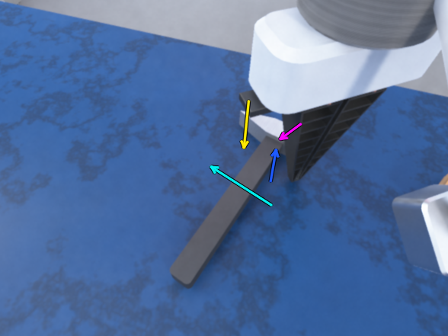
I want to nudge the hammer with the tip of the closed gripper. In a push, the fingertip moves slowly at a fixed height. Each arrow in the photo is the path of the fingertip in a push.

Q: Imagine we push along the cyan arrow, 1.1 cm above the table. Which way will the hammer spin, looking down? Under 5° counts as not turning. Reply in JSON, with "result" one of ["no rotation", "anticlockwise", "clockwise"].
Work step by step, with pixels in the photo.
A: The push goes from [271, 204] to [211, 166].
In the photo, it goes mostly left.
The center of mass is at [276, 143].
The push's line passes below the center of mass.
Pushing left, below the center of mass, turns it clockwise.
Answer: {"result": "clockwise"}
